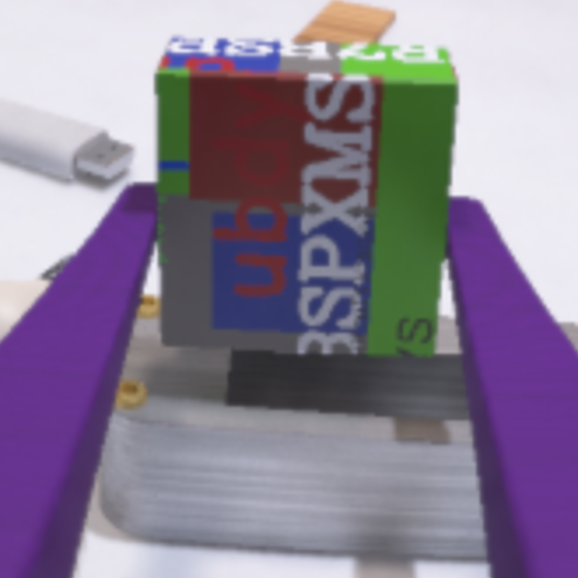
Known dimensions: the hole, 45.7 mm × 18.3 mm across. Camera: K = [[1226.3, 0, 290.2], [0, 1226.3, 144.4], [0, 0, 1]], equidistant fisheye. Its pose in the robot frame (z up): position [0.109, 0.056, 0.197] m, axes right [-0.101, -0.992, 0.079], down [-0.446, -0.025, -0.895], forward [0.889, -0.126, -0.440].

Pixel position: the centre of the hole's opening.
(367, 381)

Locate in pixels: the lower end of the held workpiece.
(298, 328)

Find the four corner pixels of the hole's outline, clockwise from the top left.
(231, 339), (495, 356), (510, 422), (225, 405)

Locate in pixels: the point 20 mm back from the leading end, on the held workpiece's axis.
(302, 217)

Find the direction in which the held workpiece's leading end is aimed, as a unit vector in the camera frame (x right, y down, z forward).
[-0.03, 0.92, 0.39]

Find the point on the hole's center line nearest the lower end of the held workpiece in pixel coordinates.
(374, 332)

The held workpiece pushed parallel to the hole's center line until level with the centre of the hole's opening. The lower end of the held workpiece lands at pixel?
(293, 377)

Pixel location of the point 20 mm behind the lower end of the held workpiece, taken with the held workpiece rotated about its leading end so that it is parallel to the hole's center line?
(309, 220)

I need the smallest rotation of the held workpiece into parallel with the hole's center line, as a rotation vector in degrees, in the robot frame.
[3, -3, 0]

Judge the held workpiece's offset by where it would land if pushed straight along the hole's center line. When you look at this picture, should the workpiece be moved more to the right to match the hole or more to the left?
right

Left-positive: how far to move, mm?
-12 mm

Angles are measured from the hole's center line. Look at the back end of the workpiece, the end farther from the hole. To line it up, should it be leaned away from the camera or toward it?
Toward it

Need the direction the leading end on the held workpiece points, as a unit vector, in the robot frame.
[-0.06, -0.05, -1.00]

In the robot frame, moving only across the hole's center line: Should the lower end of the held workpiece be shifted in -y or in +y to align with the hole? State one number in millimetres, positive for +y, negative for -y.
-12

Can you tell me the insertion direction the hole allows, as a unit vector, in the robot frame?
[0.00, 0.00, -1.00]

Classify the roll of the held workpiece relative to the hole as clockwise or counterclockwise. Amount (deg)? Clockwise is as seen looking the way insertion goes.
1° clockwise

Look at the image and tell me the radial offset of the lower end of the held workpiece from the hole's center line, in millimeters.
12
